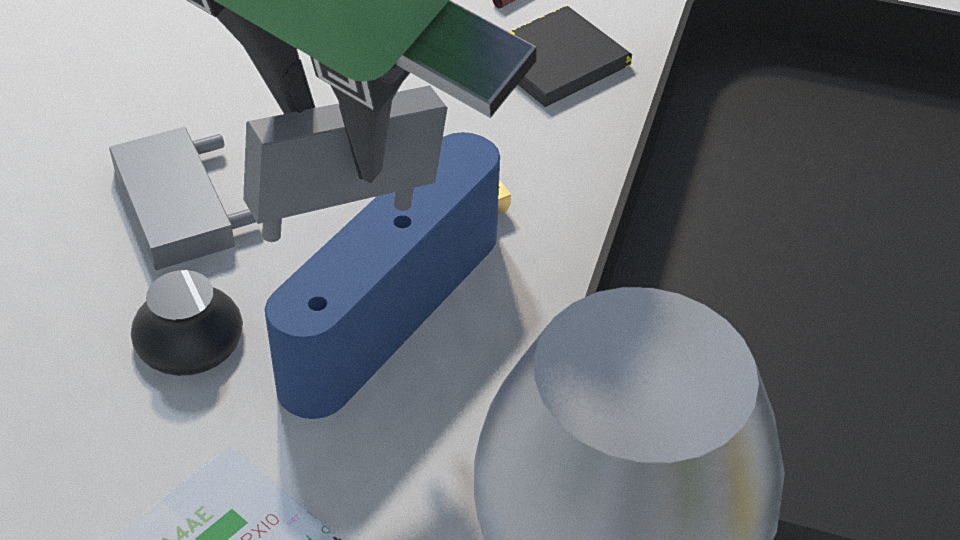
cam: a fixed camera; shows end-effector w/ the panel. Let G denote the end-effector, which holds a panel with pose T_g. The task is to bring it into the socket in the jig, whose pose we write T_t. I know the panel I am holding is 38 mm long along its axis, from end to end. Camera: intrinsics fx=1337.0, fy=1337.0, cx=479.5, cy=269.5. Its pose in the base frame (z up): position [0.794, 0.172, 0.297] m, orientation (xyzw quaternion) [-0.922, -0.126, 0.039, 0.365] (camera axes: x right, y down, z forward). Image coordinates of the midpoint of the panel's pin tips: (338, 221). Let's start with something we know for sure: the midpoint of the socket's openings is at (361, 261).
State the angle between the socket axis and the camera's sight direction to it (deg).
44°
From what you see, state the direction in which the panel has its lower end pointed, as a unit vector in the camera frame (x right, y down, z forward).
[-0.15, 0.72, 0.68]
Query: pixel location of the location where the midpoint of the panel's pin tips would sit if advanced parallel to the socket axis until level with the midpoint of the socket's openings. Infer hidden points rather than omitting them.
(341, 263)
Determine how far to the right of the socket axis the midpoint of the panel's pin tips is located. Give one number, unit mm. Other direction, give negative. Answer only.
-6
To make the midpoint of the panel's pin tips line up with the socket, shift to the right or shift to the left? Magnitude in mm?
right, 6 mm
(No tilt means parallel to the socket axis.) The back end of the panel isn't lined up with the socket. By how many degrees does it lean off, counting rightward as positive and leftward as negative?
+8°
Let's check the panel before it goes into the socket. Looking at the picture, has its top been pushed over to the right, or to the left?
Right
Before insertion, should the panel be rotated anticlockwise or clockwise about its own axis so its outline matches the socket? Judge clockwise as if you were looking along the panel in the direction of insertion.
anticlockwise
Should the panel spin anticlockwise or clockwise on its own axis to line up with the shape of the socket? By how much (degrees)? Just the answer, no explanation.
anticlockwise, 27°
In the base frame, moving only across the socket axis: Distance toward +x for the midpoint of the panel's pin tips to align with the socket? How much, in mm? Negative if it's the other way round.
5
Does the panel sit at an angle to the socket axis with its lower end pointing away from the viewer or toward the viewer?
toward
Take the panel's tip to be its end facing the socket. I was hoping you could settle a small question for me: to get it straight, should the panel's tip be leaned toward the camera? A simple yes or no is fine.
No
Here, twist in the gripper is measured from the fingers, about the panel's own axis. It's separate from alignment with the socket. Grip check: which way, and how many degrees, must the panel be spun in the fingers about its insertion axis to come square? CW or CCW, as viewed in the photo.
CCW 28°
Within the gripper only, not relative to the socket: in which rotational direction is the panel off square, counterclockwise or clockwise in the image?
Clockwise
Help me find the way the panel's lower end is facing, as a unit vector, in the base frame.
[-0.11, -0.09, -0.99]
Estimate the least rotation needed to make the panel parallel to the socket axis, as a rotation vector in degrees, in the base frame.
[5, -6, 0]
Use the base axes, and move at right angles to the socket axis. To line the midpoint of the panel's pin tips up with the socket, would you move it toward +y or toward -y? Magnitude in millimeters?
+y, 2 mm
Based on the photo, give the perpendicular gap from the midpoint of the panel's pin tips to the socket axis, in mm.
6 mm
